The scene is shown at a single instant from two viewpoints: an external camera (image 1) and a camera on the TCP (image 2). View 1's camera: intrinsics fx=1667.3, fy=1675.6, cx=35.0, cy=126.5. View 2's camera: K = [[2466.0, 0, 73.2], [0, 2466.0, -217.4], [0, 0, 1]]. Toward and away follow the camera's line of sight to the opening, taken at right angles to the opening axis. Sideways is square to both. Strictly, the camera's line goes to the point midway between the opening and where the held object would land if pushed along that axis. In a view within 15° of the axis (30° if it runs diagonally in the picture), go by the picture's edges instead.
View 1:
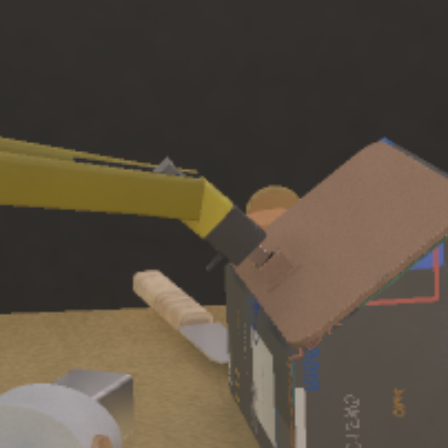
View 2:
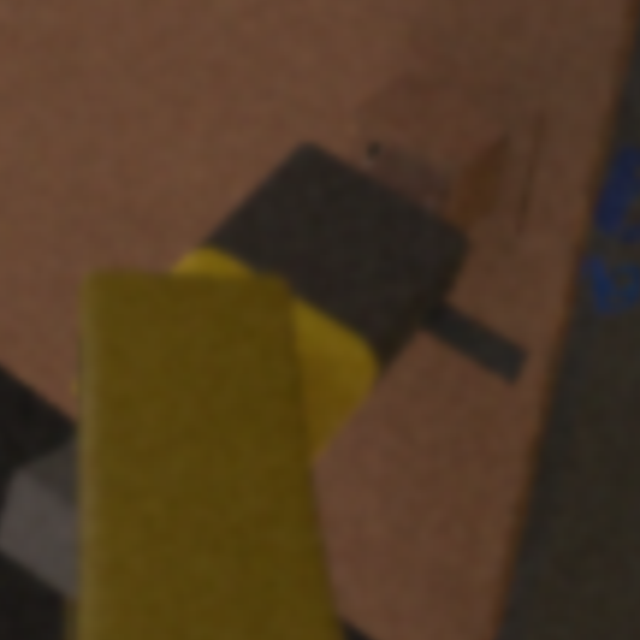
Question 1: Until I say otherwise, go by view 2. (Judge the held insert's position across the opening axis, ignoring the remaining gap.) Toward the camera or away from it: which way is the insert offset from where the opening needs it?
Toward

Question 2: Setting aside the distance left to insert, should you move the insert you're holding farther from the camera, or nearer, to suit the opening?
Farther

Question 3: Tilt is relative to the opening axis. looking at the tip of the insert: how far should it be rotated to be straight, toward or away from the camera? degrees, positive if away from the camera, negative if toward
-10°

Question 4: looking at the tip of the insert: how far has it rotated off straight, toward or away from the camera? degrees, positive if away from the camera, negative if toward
+10°

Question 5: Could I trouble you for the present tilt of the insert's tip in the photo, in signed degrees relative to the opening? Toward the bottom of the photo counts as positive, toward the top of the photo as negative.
-6°

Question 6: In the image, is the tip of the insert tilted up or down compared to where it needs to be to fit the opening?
up

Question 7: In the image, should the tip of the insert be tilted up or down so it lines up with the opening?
down
